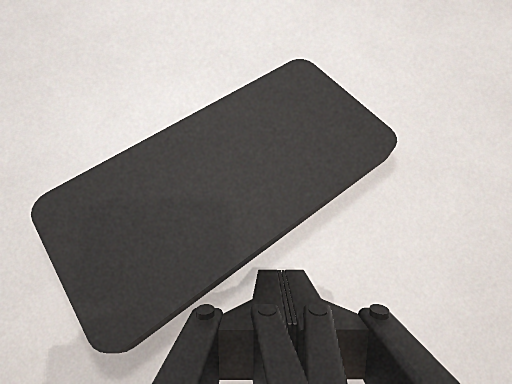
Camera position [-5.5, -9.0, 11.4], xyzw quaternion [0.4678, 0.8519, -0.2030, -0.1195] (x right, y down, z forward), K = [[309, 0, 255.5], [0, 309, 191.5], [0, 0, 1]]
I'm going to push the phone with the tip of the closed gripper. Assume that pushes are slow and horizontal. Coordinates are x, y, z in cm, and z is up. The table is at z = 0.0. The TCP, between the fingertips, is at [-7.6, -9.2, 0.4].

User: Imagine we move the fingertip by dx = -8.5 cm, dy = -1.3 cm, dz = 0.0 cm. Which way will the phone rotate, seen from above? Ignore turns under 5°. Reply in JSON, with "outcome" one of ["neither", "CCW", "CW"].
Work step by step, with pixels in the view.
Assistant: The push goes from [280, 288] to [349, 111].
In the view, it goes mostly up.
The center of mass is at [227, 175].
The push's line passes right of the center of mass.
Pushing up, right of the center of mass, turns it counterclockwise.
Answer: {"outcome": "CCW"}
